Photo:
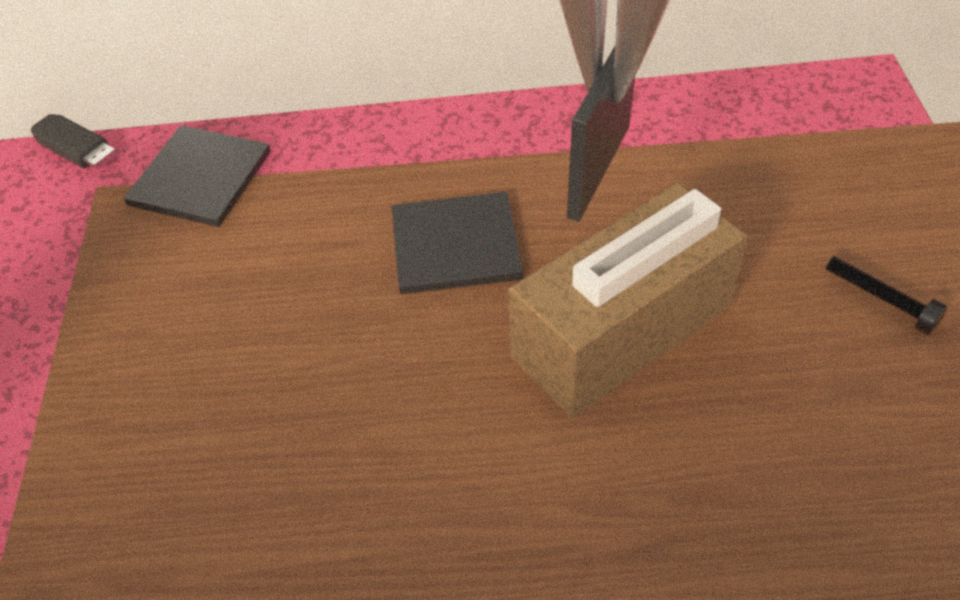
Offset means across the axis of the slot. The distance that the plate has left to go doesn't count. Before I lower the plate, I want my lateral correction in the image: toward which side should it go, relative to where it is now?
The right.

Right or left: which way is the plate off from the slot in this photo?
It's off to the left.

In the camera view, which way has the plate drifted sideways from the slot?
To the left

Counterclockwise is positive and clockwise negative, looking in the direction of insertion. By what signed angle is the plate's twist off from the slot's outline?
+27.4°

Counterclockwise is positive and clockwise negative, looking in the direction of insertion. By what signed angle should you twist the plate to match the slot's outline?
-27.4°

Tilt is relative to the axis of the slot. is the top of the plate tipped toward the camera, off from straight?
yes

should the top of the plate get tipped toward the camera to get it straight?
no

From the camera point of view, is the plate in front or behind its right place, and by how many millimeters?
Behind, 24 mm

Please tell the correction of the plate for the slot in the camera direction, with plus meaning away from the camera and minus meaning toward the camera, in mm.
-24 mm
